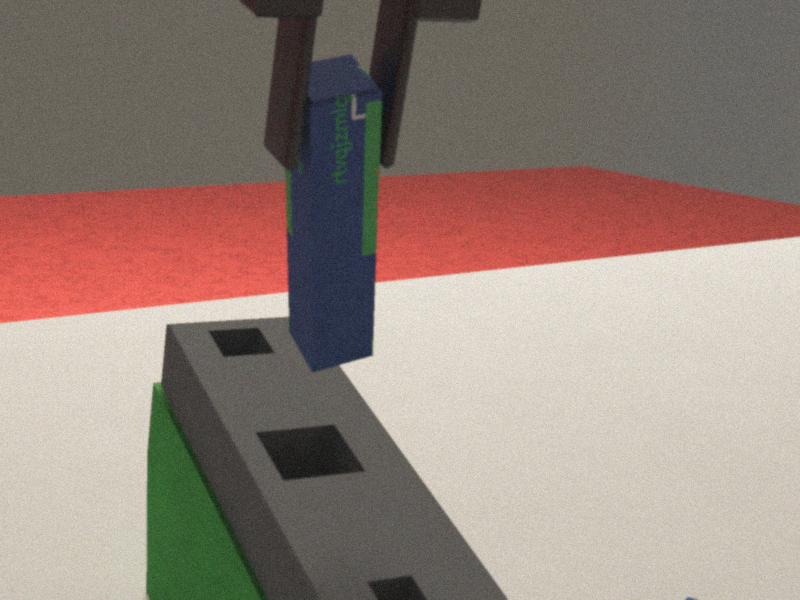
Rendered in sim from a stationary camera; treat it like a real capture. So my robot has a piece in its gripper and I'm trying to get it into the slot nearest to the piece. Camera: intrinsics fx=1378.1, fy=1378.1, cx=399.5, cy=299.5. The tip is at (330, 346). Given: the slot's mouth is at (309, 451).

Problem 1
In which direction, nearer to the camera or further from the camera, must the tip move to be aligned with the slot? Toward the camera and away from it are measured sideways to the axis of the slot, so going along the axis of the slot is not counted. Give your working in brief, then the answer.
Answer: Tip at (330, 346), slot at (309, 451)
Gap along the axis ≈ 25.8 mm
Pushed straight in, it lands at (316, 440)
Its miss has a component of 12.2 px further from the camera
Scale that way ≈ 2.29 px/mm
Offset = 12.2 / 2.29 = 5.3 mm
=> nearer
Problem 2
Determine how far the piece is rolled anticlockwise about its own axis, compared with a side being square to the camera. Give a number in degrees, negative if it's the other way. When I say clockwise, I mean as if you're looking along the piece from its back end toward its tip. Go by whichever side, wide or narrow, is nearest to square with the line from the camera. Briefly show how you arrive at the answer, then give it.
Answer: Across its tip, its midline runs from (303, 353) to (357, 338)
Square to the camera, that would run from (301, 345) to (359, 346)
So it's rolled about 22° anticlockwise
=> +22
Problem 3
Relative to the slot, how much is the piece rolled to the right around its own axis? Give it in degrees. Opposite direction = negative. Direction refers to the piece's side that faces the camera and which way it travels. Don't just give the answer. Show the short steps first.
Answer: Across its tip, its midline runs from (303, 353) to (357, 338)
Matched to the slot, that would run from (303, 352) to (357, 339)
So it's rolled about 2° to the right
=> +2
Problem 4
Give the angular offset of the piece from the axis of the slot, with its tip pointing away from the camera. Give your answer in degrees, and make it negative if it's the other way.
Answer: +15
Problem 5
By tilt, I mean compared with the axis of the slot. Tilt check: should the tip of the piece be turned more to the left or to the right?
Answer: left
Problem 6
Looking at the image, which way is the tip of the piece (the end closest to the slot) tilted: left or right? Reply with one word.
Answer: right
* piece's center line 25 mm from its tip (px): (331, 262)
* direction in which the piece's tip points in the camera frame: [-0.04, 0.75, 0.66]
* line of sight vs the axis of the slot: 57°
